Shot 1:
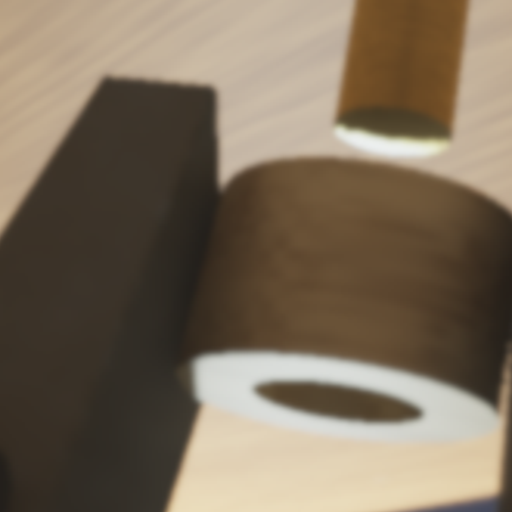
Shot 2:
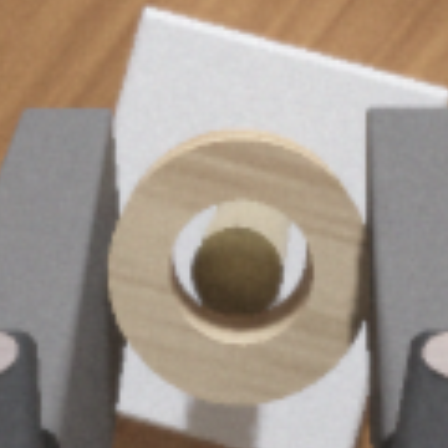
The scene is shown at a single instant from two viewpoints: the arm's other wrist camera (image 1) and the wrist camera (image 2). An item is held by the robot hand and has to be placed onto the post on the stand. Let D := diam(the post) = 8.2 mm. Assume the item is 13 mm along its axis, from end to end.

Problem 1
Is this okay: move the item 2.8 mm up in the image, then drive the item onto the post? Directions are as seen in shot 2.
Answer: No. That move goes the wrong way. Swing the item's rear end 3.1° left, pivoting on its leading end. Shift the item 2.8 mm down in the image. Then slide it straight on.
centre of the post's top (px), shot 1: [393, 131]
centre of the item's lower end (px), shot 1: [377, 214]
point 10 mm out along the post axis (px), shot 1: [372, 271]
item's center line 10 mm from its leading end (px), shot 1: [348, 358]
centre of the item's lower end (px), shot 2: [239, 250]
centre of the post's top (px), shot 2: [236, 273]
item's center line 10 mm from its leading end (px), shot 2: [240, 267]
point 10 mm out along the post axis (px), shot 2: [231, 291]
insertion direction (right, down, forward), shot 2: [0.07, -0.01, 1.00]
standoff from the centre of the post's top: 5.1 mm
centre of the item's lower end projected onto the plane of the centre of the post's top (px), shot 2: [241, 242]
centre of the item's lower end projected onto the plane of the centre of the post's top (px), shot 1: [388, 145]
